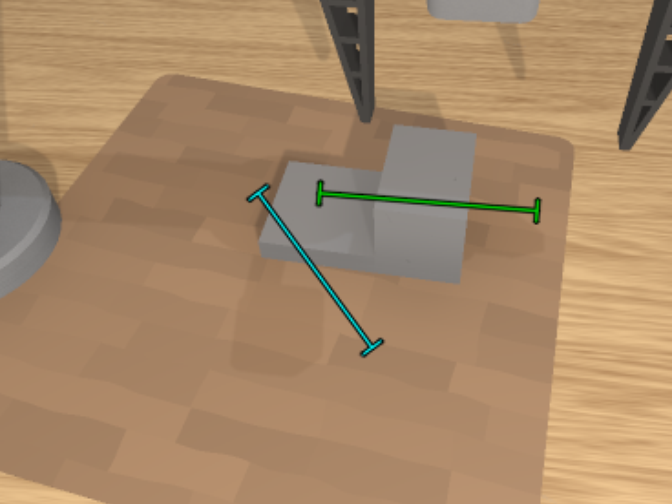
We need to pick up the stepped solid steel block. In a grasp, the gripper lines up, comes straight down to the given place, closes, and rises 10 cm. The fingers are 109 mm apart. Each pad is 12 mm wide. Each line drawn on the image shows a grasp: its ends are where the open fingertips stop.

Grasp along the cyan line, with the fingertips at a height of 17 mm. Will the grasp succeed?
No.
